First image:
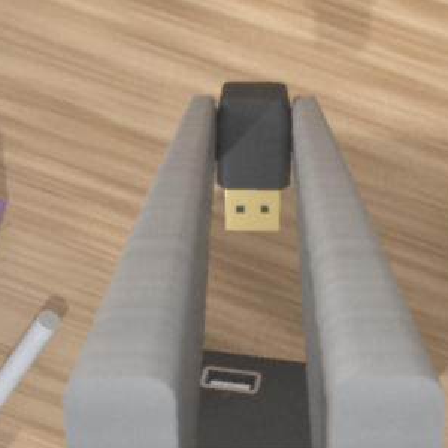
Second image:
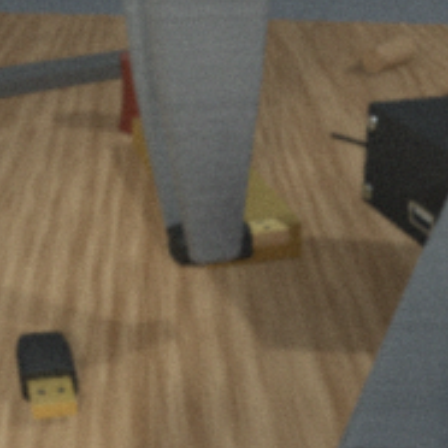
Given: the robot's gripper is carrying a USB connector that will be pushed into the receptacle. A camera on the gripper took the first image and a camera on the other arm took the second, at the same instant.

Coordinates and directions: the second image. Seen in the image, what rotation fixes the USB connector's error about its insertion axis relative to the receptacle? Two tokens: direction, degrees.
clockwise 10
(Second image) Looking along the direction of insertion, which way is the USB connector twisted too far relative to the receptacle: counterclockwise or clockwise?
counterclockwise
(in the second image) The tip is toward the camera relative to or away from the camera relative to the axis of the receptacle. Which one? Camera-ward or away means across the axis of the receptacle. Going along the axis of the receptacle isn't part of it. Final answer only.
Away
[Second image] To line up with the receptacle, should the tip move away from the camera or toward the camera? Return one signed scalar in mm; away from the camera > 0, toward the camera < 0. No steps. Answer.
-4.3
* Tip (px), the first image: (252, 225)
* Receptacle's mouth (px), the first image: (230, 379)
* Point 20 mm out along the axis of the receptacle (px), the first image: (230, 312)
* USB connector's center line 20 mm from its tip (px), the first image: (253, 145)
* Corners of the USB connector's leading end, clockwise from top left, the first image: (225, 219), (278, 220), (279, 231), (225, 231)
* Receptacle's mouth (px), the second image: (421, 218)
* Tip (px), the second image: (281, 230)
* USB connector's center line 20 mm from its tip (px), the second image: (217, 240)
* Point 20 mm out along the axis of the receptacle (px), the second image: (364, 227)
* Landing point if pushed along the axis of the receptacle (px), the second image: (412, 210)
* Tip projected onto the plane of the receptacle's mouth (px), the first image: (251, 384)
